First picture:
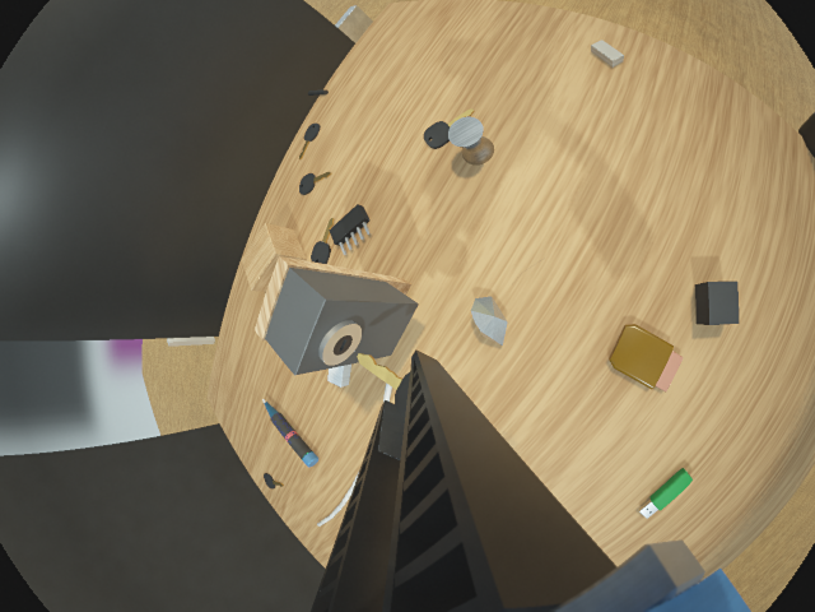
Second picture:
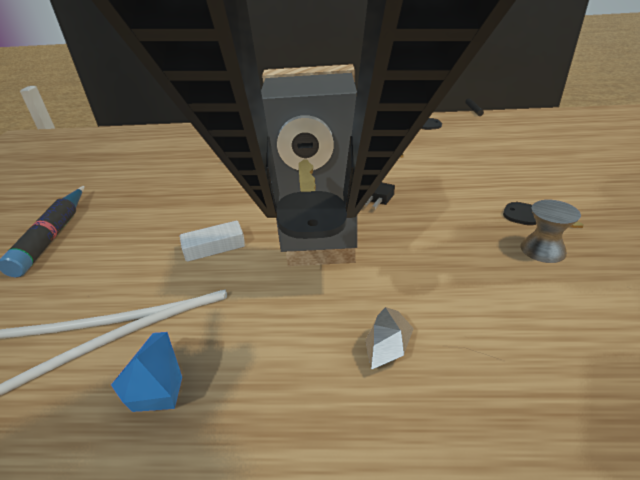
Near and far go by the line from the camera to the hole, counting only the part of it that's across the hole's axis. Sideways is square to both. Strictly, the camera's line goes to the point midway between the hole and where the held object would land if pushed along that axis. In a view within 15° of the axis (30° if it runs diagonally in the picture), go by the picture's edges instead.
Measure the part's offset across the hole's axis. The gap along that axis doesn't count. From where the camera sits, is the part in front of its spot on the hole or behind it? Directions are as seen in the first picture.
behind
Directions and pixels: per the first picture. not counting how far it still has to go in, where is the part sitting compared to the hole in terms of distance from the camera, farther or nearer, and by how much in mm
farther, 3 mm
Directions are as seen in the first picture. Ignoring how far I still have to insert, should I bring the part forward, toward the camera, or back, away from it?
I should bring it forward.
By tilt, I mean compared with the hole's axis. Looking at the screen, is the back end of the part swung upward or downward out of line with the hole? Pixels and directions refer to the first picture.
upward
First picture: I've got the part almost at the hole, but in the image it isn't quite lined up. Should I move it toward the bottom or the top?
bottom
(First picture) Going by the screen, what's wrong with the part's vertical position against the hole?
It's high
